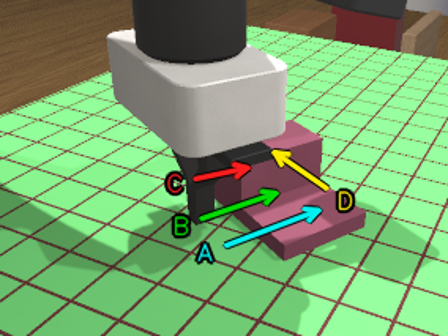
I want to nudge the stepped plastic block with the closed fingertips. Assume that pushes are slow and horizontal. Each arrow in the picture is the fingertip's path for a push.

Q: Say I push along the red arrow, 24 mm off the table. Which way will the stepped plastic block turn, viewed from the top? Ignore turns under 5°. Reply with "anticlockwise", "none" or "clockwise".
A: clockwise
